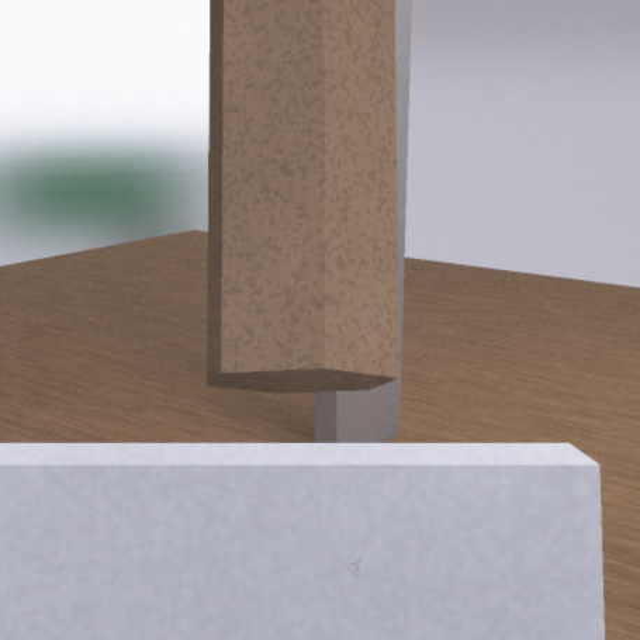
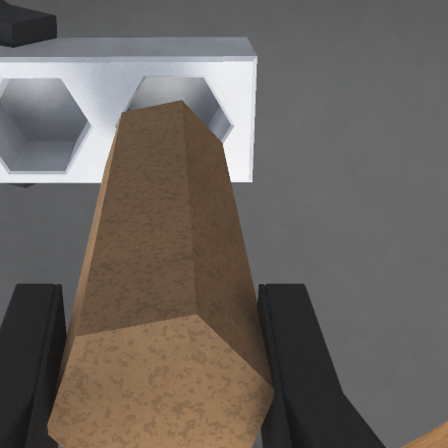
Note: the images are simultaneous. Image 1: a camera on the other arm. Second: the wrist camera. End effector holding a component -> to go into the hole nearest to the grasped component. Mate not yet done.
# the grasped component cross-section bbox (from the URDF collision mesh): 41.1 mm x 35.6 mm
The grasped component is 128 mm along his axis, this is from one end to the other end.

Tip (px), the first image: [299, 382]
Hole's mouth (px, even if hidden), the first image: [282, 485]
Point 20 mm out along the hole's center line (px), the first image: [282, 389]
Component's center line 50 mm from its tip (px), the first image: [299, 145]
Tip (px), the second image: [163, 155]
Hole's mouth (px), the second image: [174, 126]
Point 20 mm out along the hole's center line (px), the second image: [175, 144]
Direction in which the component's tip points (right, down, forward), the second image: [0.01, -0.33, 0.94]
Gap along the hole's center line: 21.1 mm
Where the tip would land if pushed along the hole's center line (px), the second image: [163, 135]
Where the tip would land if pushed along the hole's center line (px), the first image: [300, 485]
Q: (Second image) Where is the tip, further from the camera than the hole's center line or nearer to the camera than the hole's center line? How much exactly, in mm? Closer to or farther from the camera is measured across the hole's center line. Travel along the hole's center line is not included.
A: Further, 3.5 mm
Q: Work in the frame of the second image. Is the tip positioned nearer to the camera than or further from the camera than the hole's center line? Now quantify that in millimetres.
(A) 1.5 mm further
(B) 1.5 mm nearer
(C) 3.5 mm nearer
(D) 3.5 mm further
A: D
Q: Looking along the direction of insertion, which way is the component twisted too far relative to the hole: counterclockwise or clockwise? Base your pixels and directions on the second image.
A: counterclockwise
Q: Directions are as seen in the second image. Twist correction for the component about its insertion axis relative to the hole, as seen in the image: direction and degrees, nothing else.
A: clockwise 12.2°
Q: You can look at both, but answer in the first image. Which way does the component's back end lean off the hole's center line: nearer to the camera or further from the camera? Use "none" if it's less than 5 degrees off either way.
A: none
